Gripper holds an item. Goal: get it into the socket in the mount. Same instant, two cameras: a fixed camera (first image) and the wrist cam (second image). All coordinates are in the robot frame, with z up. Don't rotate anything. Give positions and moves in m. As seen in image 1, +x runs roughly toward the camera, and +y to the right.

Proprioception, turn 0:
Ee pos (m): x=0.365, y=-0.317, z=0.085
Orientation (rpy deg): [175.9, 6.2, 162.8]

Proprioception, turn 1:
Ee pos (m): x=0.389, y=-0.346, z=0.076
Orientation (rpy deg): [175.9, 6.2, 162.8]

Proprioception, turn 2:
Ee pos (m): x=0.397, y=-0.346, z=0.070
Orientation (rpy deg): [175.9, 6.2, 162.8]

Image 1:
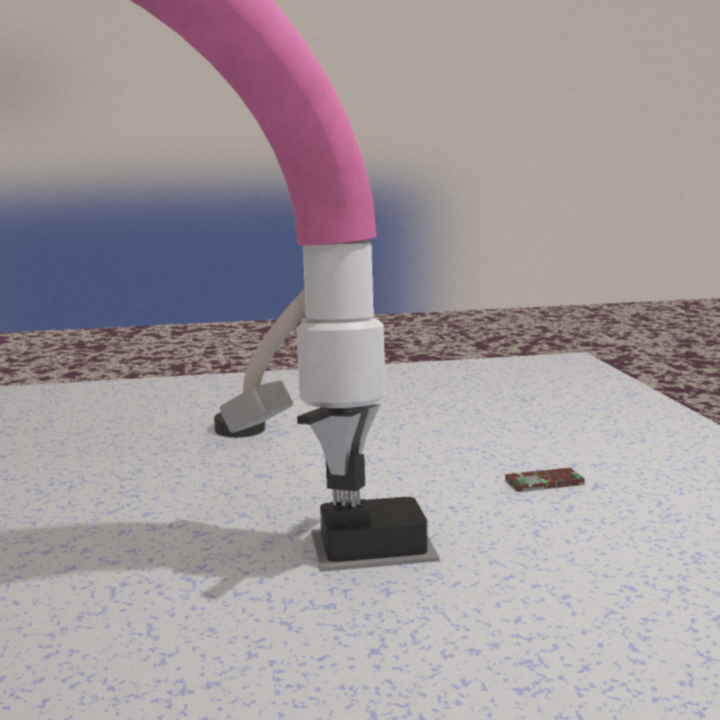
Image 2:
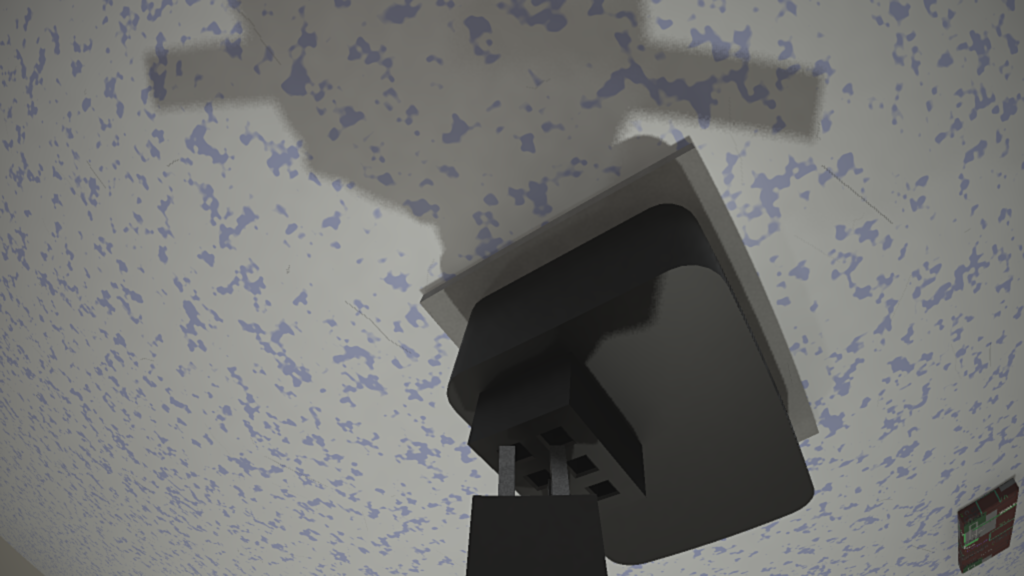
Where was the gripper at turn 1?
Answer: x=0.389, y=-0.346, z=0.076
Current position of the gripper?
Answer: x=0.397, y=-0.346, z=0.070
